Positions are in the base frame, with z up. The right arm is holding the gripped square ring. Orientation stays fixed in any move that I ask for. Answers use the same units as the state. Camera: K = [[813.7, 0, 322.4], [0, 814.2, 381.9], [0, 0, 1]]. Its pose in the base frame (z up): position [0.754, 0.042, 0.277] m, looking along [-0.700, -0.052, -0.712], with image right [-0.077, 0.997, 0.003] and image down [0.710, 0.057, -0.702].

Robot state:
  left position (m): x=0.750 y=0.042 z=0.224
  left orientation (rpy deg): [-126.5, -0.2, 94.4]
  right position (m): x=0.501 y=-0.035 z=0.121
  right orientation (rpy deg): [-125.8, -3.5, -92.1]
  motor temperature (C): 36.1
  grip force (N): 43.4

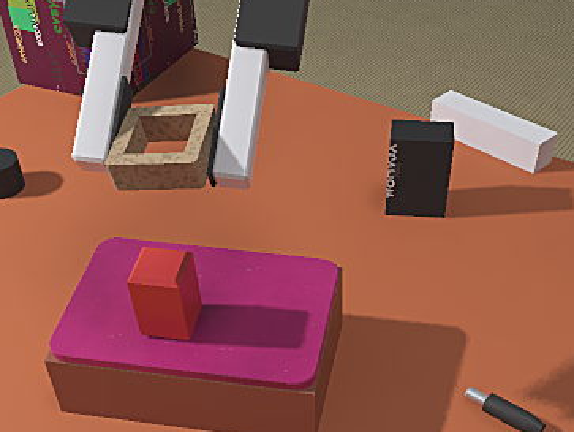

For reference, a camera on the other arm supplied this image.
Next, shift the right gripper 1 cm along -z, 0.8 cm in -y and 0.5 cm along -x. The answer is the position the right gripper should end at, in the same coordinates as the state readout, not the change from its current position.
x=0.496 y=-0.043 z=0.111
